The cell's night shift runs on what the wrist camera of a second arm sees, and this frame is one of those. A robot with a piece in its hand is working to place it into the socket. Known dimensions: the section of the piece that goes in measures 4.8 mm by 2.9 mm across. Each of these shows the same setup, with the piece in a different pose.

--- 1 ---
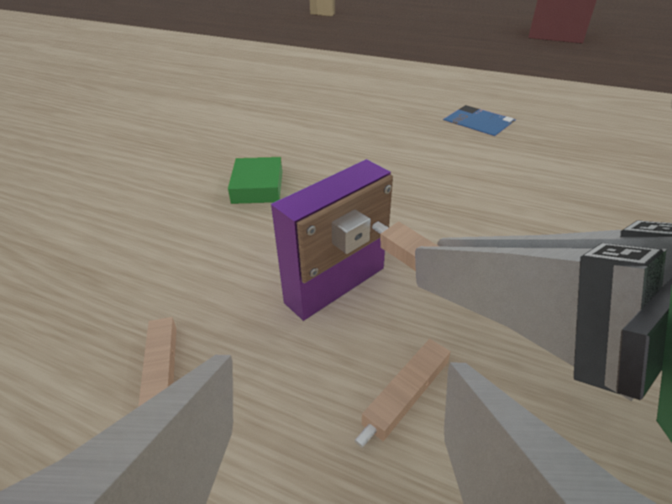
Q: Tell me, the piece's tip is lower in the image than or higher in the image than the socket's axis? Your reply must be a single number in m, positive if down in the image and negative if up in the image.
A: -0.0093
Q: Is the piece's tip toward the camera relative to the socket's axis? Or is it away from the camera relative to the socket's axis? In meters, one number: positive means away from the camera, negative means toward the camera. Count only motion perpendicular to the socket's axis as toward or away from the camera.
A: 0.0060
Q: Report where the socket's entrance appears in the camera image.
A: (358, 236)

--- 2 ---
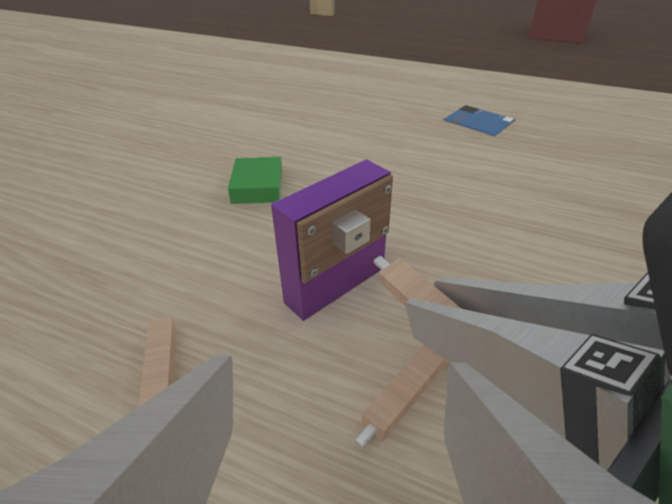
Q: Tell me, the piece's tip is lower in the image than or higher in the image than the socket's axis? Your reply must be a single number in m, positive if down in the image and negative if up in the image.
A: 0.0042
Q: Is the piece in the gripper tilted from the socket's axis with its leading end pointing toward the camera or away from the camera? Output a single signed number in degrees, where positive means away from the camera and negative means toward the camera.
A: 5
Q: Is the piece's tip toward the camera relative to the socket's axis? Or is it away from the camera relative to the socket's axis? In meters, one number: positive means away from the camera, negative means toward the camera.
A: 0.0022
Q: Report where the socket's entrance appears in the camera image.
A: (358, 236)

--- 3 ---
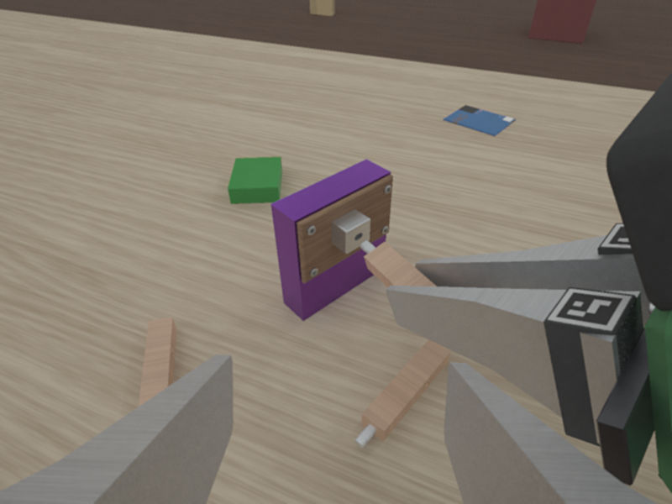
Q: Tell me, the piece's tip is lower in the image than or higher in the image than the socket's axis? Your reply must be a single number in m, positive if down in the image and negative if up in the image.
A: 0.0015
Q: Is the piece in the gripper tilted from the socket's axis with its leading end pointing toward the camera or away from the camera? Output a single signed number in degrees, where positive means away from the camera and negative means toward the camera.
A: 5
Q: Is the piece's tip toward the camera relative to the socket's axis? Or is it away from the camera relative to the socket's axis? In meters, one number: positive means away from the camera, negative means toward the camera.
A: -0.0013
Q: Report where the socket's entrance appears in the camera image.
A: (358, 236)

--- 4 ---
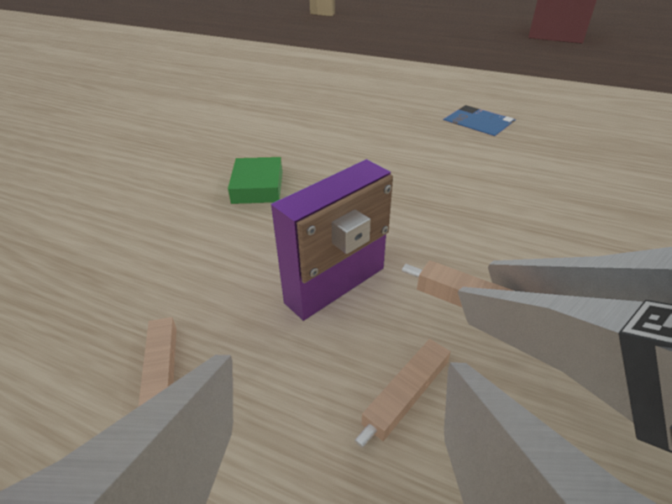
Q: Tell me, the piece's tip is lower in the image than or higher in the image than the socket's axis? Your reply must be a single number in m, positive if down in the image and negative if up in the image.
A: 0.0003
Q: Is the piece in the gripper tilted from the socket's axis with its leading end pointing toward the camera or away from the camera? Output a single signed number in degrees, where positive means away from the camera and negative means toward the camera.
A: -11
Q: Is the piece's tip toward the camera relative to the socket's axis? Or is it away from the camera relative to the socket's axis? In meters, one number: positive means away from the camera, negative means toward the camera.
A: 0.0099
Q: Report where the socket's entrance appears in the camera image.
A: (358, 236)

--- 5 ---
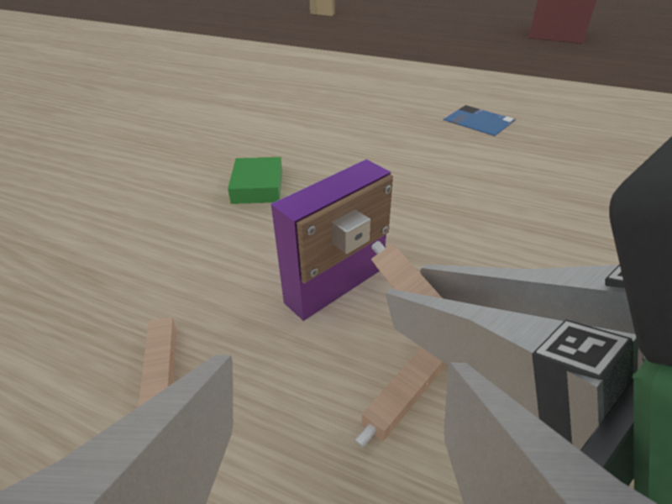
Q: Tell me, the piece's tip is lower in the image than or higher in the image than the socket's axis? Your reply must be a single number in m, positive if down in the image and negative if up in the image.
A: -0.0013
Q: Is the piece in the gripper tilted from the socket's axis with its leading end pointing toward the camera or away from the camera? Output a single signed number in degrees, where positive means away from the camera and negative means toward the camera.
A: 12
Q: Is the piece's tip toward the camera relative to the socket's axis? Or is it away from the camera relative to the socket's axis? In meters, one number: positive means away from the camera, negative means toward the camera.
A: 0.0015
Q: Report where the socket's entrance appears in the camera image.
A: (358, 236)

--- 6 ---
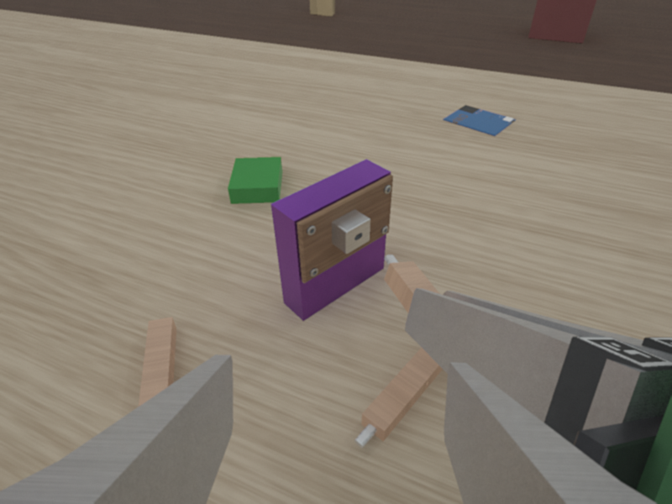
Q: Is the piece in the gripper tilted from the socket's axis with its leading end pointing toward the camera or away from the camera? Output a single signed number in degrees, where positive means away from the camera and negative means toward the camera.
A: 14
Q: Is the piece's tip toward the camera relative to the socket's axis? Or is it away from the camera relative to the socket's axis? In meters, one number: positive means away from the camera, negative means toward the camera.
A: -0.0017
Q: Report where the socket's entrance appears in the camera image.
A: (358, 236)
